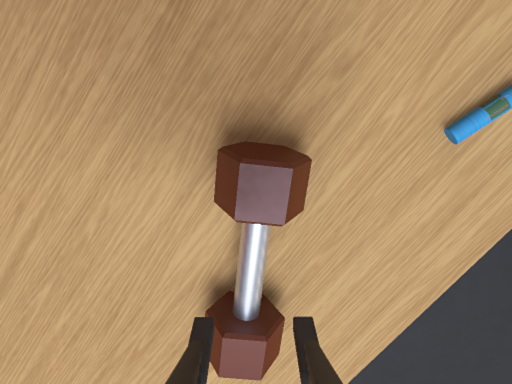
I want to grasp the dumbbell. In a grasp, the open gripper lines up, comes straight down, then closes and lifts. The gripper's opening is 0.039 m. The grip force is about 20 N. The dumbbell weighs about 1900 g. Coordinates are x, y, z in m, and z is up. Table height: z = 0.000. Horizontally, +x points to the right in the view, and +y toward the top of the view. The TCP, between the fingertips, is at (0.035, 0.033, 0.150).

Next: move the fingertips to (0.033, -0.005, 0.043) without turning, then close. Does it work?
No
